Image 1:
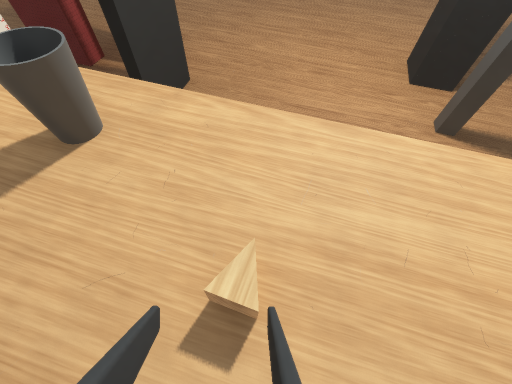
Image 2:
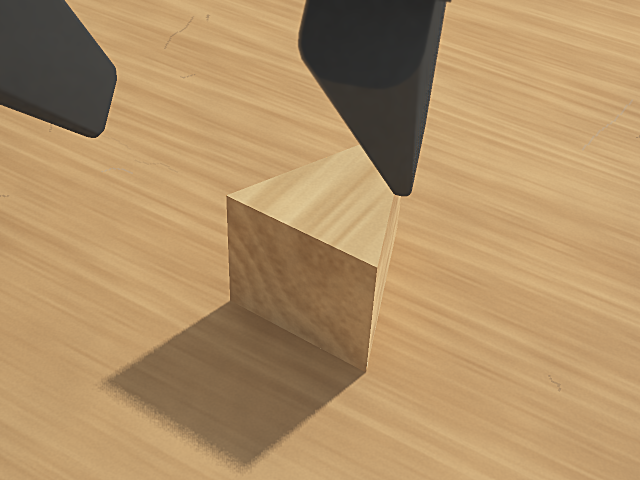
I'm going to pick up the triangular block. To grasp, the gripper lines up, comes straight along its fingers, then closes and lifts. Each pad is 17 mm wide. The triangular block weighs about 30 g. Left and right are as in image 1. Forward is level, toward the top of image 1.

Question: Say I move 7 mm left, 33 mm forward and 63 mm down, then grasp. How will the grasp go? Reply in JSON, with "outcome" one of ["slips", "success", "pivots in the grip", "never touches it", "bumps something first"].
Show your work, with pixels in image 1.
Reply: Open fingertips: (181, 286) and (253, 286)
Their height above the table: 18 mm
Way in: a finger hits the triangular block at (258, 311).
Answer: {"outcome": "bumps something first"}

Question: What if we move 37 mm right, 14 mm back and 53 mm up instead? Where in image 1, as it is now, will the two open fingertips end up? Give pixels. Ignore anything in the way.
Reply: (211, 337) and (373, 337)

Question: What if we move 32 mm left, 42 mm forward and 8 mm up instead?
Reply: (121, 243) and (218, 245)

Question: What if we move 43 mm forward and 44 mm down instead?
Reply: (186, 268) and (262, 268)

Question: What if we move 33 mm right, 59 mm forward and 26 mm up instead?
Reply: (220, 208) and (318, 210)
